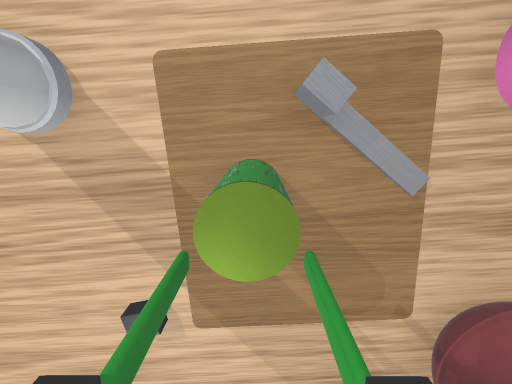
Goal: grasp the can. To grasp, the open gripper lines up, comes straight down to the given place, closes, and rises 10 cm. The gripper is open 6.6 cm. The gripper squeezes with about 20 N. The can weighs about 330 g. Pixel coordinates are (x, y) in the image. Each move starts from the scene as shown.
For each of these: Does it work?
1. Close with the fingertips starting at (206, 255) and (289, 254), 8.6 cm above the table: No
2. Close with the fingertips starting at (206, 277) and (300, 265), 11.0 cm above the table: No
